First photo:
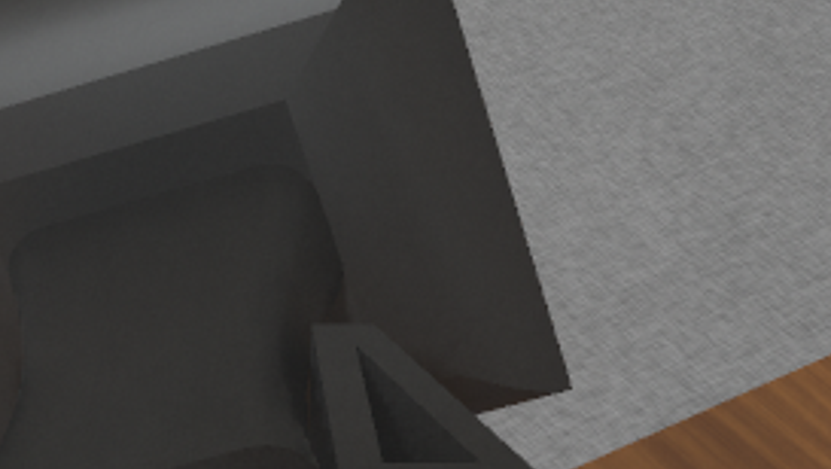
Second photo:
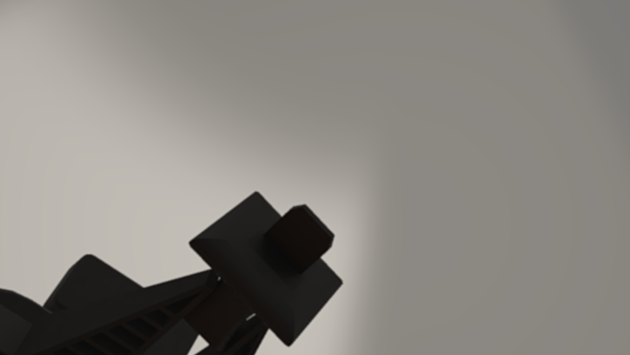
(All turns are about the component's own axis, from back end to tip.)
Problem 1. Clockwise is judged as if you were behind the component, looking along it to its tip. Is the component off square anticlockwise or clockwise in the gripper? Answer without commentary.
Anticlockwise

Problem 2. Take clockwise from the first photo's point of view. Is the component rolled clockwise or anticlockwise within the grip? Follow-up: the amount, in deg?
Anticlockwise, 19 degrees

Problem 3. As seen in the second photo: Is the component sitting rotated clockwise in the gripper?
Yes

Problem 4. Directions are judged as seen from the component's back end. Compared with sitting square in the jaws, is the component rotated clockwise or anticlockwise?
Anticlockwise
